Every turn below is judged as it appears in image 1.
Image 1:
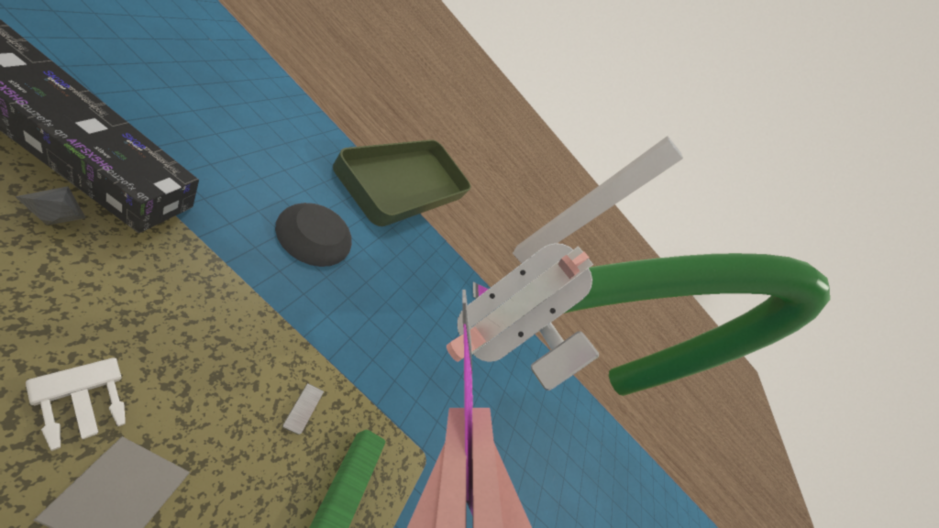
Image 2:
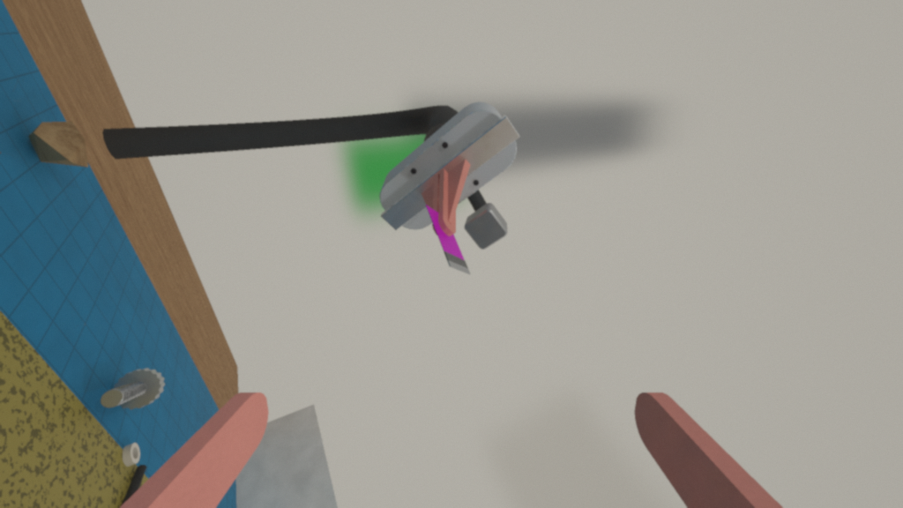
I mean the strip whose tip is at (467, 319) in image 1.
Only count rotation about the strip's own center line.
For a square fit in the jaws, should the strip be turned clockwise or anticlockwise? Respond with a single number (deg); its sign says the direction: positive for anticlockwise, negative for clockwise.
-3
